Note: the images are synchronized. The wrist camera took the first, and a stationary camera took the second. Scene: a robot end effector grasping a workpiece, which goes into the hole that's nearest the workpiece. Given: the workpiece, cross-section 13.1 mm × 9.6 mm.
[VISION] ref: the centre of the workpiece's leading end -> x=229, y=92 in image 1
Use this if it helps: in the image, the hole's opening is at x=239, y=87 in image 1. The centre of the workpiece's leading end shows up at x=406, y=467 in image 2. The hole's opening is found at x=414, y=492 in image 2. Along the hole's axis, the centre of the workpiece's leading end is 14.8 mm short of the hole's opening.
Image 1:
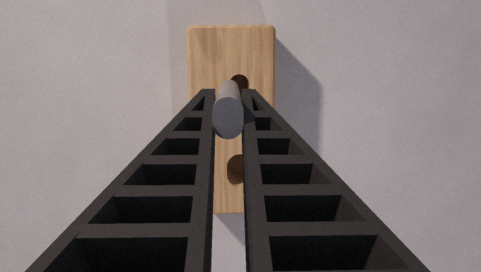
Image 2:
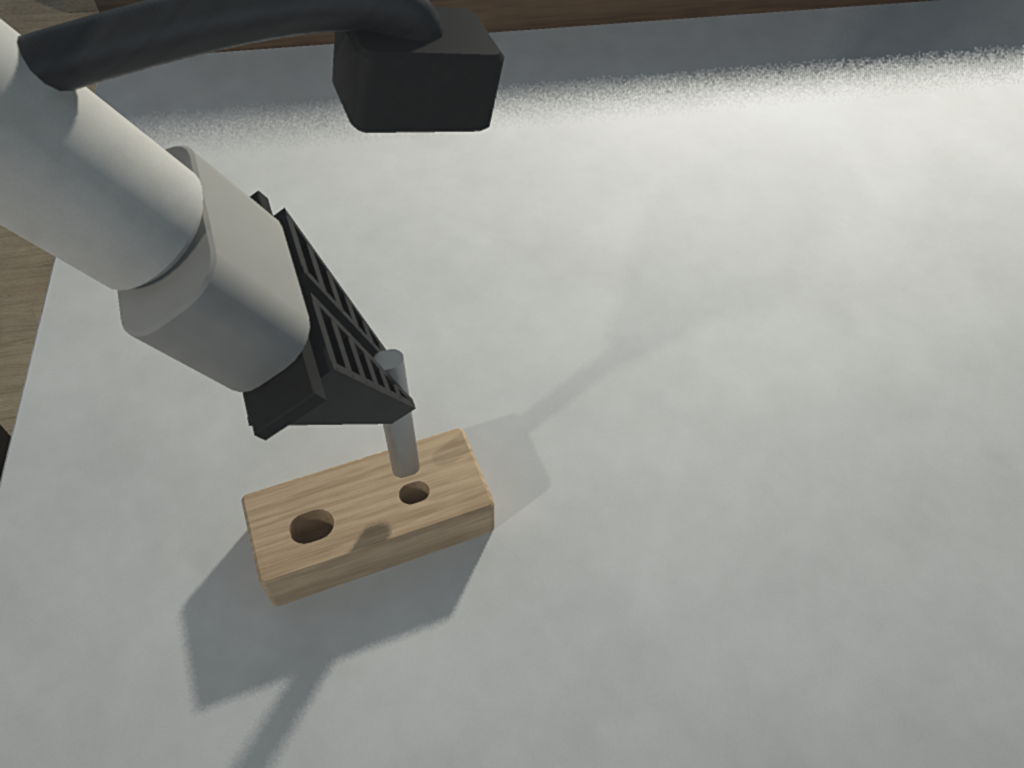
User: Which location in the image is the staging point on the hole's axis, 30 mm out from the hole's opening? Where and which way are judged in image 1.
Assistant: x=241, y=92
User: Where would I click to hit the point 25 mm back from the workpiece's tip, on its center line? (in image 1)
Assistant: x=229, y=97
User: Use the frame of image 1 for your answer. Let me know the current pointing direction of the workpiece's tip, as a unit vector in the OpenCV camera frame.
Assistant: [-0.03, -0.22, 0.98]
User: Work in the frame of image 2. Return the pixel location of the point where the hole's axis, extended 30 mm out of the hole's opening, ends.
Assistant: x=408, y=460
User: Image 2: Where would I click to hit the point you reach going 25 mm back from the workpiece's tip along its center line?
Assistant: x=400, y=438
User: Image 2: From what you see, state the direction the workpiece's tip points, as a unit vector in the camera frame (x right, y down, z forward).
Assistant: [-0.01, 0.60, 0.80]
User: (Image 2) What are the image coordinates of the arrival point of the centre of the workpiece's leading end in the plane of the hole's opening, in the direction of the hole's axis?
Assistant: x=408, y=483
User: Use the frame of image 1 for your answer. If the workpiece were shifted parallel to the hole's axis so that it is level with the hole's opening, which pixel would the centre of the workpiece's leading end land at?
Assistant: x=229, y=89
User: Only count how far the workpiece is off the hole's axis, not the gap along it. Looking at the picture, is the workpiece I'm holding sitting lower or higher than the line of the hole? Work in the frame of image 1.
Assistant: lower
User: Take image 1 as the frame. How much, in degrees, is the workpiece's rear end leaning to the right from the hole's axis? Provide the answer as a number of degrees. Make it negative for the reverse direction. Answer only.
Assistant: 0
